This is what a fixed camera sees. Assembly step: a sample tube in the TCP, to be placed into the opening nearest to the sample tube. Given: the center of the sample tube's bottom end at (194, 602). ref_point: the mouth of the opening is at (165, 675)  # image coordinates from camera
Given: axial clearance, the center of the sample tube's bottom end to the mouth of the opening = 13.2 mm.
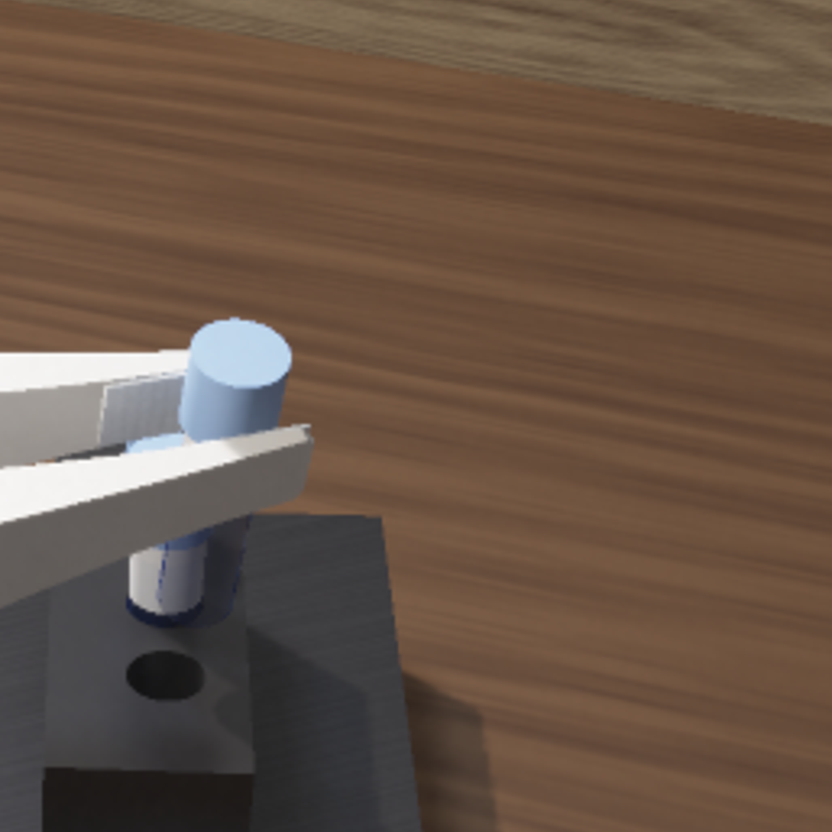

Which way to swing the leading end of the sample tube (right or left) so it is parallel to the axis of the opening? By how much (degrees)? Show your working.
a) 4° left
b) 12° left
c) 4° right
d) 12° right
Leading end at (194, 602)
30 mm back along its center line: (221, 458)
If it were straight, that would be at (205, 435)
The difference has a component of 16.6 px right
At about 7.12 px/mm, that's 16.6 / 7.12 = 2.3 mm
Its rear end leans asin(2.3 / 30) = 4° that way, so its leading end points left
Final answer: c
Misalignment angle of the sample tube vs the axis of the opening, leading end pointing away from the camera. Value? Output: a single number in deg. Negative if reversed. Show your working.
Leading end at (194, 602)
30 mm back along its center line: (221, 458)
If it were straight, that would be at (205, 435)
The difference has a component of 19.2 px towards the camera
At about 3.98 px/mm, that's 19.2 / 3.98 = 4.8 mm
Its rear end leans asin(4.8 / 30) = 9° that way, so its leading end points away from the camera
Final answer: +9
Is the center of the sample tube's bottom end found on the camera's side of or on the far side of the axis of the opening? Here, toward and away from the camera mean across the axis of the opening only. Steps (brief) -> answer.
Leading end at (194, 602), opening at (165, 675)
Gap along the axis ≈ 13.2 mm
Pushed straight in, it lands at (189, 671)
Its miss has a component of 6.1 px away from the camera
Scale that way ≈ 4.15 px/mm
Offset = 6.1 / 4.15 = 1.5 mm
Final answer: far side
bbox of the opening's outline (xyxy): [126, 650, 205, 701]
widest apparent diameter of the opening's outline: 80 px
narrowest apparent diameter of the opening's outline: 50 px
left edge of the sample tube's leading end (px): (160, 598)
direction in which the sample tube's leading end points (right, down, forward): [-0.05, 0.68, 0.74]
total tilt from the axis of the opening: 10°
